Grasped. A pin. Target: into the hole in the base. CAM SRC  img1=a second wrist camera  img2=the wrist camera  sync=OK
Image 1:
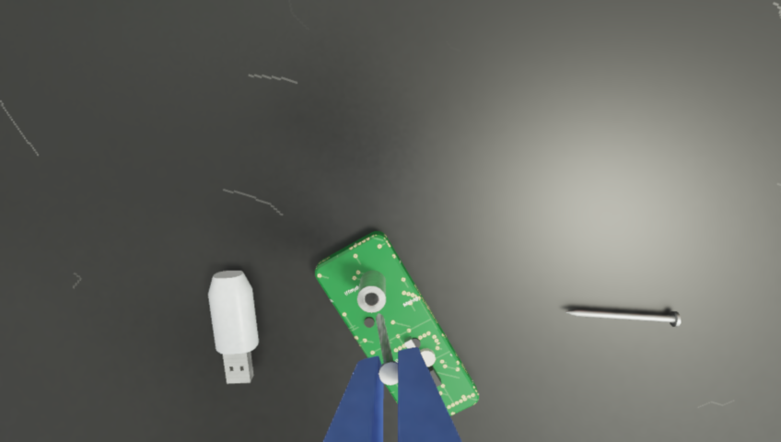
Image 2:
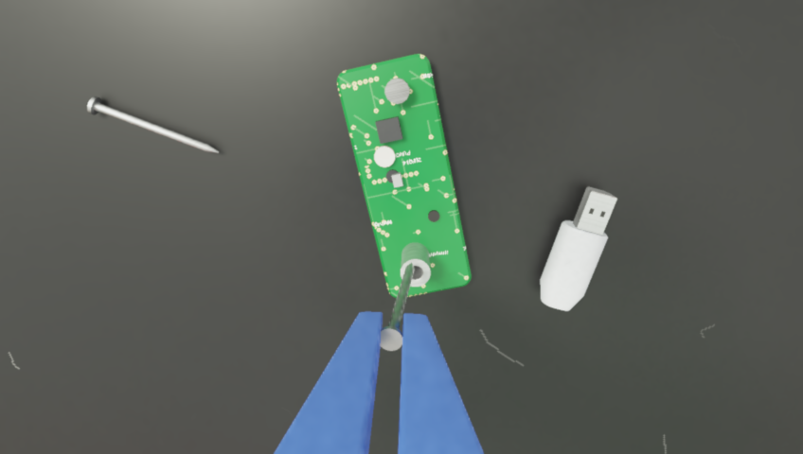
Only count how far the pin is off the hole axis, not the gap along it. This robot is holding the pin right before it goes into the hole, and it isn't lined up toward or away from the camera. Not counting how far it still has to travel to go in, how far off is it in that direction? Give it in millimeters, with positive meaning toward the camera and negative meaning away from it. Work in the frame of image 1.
-3.4 mm
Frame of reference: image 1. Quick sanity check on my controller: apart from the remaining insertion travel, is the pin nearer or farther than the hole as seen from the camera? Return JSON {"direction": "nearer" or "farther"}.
{"direction": "farther"}
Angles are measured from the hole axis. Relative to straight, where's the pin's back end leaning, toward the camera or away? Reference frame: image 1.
It's leaning toward the camera.
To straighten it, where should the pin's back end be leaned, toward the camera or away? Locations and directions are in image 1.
It should be leaned away from the camera.
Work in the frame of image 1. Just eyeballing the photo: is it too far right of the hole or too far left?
It's too far right.
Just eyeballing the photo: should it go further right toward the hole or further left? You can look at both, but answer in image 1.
It should go further left.
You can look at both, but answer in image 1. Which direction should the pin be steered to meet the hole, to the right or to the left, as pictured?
It should be steered to the left.
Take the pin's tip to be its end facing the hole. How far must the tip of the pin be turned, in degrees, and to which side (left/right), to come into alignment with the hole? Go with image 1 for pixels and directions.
5 degrees, right
